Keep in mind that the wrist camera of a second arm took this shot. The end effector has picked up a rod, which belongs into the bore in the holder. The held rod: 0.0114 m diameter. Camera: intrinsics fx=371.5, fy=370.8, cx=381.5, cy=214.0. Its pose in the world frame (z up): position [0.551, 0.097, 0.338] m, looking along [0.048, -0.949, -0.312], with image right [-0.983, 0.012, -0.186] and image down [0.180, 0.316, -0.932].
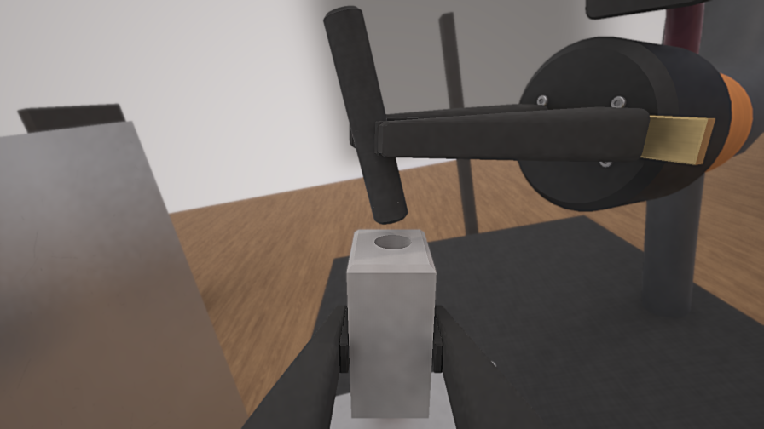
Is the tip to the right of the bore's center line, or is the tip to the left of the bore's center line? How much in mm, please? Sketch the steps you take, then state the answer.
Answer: Tip at [391, 219], bore at [392, 241]
Gap along the axis ≈ 5.6 mm
Pushed straight in, it lands at [391, 235]
Its miss has a component of 1.0 px to the left
Scale that way ≈ 3.12 px/mm
Offset = 1.0 / 3.12 = 0.3 mm
Final answer: 0.3 mm left
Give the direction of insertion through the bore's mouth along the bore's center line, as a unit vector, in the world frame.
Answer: [0.19, 0.00, -0.98]
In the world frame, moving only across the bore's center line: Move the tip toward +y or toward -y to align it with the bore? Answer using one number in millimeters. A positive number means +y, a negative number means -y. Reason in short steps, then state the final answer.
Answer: Move to the right ≈ 0.3 mm, along [-0.98, 0.04, -0.19]
Move away from the viewer ≈ -5.2 mm, along [-0.04, -1.00, -0.01]
y: 0.3 × 0.04 + -5.2 × -1.0 = 5.2 mm
Final answer: +5.2
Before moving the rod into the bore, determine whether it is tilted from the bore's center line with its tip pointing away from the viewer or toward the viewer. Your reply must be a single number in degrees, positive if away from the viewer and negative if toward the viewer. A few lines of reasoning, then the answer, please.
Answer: If it were straight, the rod would be seen about 71° from end-on
It's seen about 74° from end-on
Its rear end leans 74 - 71 = 3° away from the viewer, so its tip points toward the viewer
Final answer: -3
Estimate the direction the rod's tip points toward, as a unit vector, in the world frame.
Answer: [-0.05, 0.05, -1.00]
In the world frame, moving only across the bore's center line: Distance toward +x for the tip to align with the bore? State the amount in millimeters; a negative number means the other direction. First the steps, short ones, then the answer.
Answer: Move to the right ≈ 0.3 mm, along [-0.98, 0.04, -0.19]
Move away from the viewer ≈ -5.2 mm, along [-0.04, -1.00, -0.01]
x: 0.3 × -0.98 + -5.2 × -0.04 = -0.1 mm
Final answer: -0.1
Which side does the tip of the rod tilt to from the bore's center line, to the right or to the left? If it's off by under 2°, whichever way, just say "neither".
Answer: right
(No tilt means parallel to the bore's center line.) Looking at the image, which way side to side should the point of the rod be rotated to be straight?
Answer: Left
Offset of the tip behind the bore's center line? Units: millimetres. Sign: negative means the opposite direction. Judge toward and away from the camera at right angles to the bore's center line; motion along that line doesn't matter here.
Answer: +5.2
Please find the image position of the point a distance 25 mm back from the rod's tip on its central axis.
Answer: [373, 143]
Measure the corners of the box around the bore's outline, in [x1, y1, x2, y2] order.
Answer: [374, 234, 411, 249]
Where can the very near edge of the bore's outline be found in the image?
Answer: [392, 249]
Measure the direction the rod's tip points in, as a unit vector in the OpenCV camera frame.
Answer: [0.23, 0.94, 0.26]
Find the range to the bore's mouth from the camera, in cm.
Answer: 11.7 cm
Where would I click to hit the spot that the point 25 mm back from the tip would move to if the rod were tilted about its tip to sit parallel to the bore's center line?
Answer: [392, 141]
